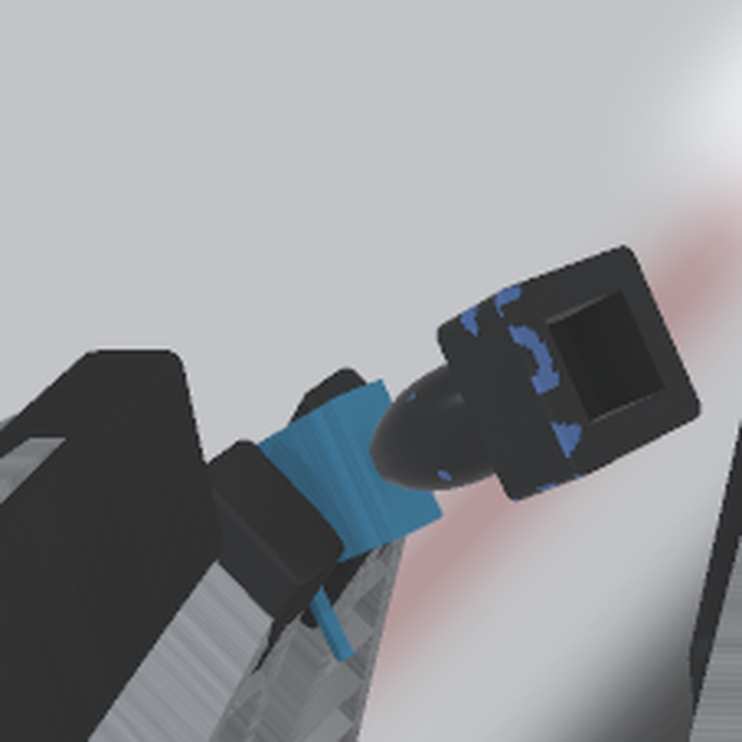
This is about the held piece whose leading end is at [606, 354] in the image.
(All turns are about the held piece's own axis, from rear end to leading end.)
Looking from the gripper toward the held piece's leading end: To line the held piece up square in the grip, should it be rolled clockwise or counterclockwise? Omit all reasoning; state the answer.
clockwise
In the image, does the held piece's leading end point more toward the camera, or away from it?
toward
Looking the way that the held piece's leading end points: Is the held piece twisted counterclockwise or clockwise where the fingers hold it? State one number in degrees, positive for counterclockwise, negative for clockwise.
11
